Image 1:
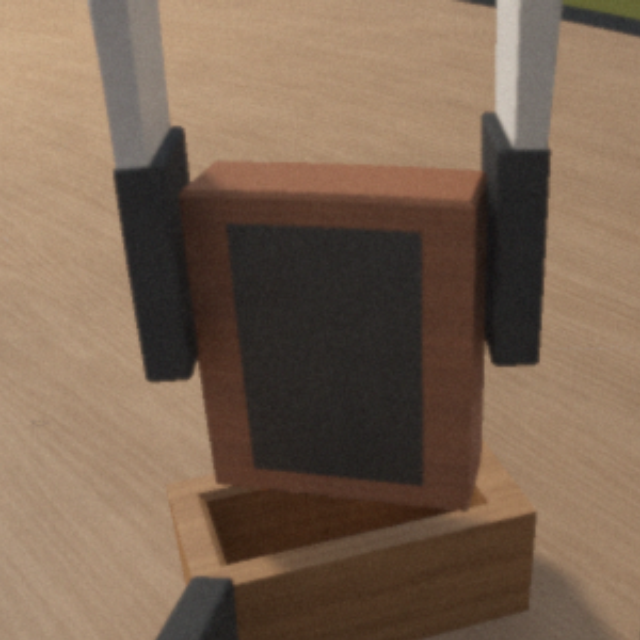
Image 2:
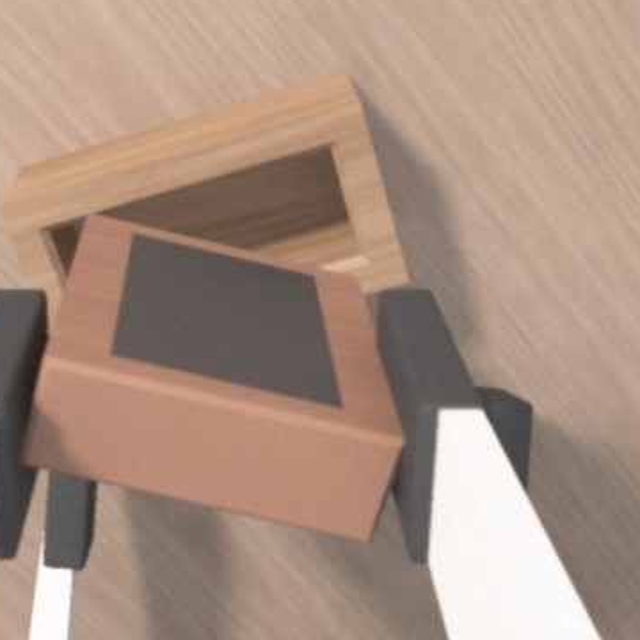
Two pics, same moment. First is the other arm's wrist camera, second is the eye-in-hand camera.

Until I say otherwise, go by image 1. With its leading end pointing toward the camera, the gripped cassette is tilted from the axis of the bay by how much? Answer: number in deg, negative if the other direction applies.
0
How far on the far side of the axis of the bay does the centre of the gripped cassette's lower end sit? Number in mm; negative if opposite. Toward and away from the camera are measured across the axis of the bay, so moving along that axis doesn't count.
-4
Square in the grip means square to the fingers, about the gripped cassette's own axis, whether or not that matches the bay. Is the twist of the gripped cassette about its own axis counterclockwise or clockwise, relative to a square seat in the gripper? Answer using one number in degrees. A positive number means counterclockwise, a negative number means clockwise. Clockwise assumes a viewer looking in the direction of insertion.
-14
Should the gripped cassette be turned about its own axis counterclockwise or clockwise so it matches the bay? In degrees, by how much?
counterclockwise, 31°
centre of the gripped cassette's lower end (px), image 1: [349, 475]
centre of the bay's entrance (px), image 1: [345, 497]
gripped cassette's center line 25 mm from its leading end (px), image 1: [342, 351]
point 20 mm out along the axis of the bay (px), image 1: [339, 405]
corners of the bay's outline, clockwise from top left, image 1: [204, 496], [449, 442], [489, 498], [226, 560]
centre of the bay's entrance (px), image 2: [205, 246]
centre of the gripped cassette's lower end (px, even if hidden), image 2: [212, 285]
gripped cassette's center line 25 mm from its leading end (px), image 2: [212, 350]
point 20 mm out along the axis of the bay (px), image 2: [204, 290]
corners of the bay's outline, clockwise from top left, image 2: [47, 233], [331, 150], [362, 258], [86, 336]
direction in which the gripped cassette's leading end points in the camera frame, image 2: [0.03, -0.34, 0.94]
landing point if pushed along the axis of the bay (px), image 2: [212, 268]
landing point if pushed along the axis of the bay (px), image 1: [351, 510]
